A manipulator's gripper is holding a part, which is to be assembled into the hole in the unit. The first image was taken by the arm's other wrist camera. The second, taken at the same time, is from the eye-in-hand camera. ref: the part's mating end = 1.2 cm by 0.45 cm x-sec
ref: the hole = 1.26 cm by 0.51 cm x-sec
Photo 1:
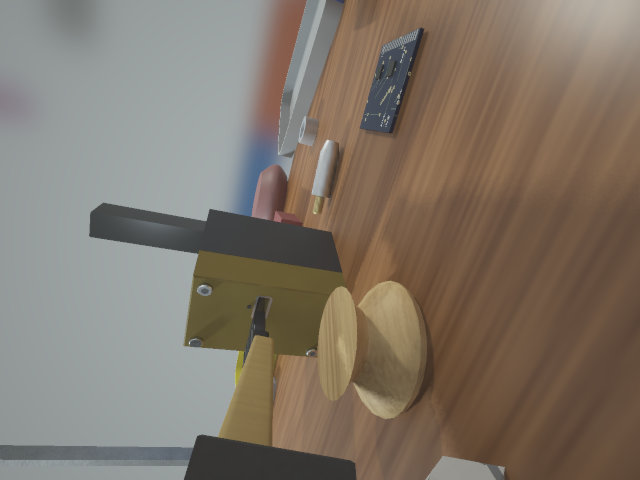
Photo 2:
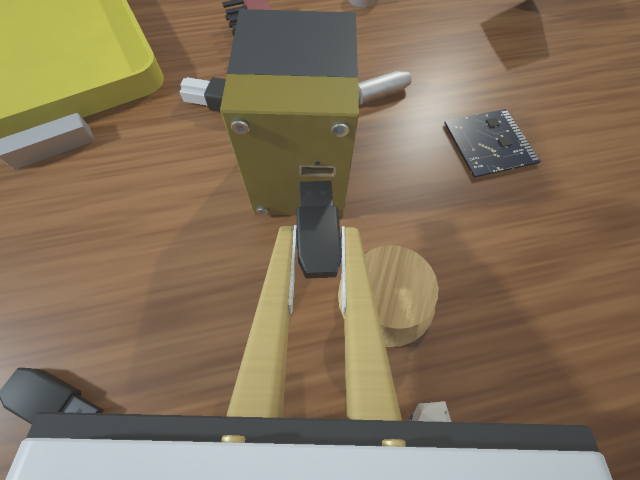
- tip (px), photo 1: (257, 321)
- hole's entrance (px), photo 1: (261, 307)
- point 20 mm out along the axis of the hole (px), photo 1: (261, 345)
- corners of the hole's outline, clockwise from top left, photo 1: (258, 296), (270, 298), (264, 318), (252, 317)
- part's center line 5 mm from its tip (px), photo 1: (256, 329)
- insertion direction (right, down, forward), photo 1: [-0.12, -0.58, 0.80]
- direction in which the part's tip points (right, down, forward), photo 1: [-0.11, -0.51, 0.85]
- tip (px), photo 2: (315, 184)
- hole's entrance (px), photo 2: (317, 171)
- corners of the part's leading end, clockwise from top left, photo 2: (299, 181), (331, 180), (330, 187), (299, 188)
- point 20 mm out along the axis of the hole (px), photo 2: (316, 215)
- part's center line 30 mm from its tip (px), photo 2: (319, 256)
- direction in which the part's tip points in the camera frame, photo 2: [-0.06, -0.89, 0.46]
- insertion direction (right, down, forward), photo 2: [0.02, -0.90, 0.43]
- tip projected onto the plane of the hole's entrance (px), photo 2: (315, 168)
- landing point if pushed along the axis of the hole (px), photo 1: (257, 308)
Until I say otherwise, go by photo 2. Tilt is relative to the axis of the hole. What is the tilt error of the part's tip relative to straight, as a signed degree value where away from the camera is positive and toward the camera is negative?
+2°
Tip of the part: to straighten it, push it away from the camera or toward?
Toward
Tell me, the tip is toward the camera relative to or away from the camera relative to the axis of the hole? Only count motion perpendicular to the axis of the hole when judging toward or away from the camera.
toward
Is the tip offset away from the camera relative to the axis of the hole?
no
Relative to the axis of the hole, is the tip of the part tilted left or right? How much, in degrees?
left, 4°
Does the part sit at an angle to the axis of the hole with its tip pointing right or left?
left
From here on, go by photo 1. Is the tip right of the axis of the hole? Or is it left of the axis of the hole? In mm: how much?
left, 2 mm
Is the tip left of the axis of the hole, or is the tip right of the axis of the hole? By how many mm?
left, 2 mm
